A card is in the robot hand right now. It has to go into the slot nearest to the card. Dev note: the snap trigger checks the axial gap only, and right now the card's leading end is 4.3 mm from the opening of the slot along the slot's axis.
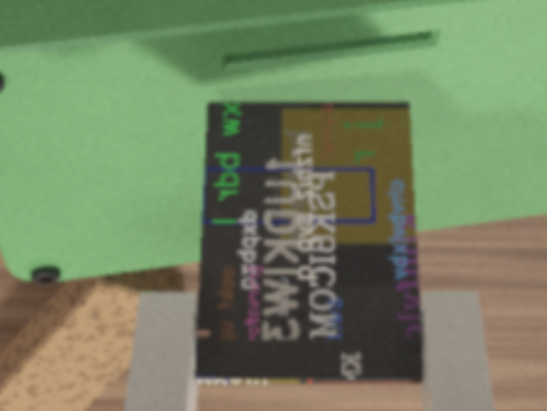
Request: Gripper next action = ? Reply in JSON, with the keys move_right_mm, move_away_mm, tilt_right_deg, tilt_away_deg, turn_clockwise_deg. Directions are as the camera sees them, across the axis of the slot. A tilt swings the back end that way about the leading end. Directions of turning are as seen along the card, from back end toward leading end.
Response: {"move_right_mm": 3.8, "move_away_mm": -4.2, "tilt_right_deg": 9, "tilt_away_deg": 1, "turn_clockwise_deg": 3}
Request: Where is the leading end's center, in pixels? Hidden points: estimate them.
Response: [308, 105]
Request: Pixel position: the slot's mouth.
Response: [331, 51]
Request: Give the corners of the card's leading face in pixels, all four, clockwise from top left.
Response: [207, 101], [409, 100], [408, 108], [208, 109]
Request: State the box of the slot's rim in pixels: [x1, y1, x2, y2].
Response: [228, 33, 434, 68]
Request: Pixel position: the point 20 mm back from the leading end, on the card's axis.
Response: [308, 269]
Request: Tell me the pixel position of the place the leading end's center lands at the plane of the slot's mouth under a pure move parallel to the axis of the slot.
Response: [302, 73]
